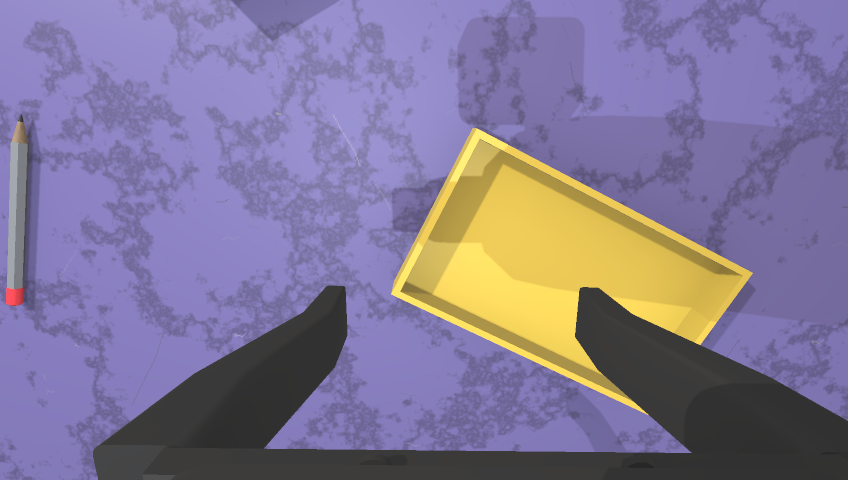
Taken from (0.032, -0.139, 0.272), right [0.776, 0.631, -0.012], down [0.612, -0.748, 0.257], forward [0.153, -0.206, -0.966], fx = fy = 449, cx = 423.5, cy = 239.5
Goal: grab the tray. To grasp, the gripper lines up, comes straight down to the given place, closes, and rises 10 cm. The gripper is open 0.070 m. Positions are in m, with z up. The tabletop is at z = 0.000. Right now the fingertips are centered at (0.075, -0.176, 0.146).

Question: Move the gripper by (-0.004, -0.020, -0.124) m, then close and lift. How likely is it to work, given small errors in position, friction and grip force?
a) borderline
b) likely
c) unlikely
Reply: a

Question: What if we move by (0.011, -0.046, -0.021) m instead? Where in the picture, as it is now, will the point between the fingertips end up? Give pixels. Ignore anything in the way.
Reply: (400, 395)

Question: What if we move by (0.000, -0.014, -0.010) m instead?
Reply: (431, 330)
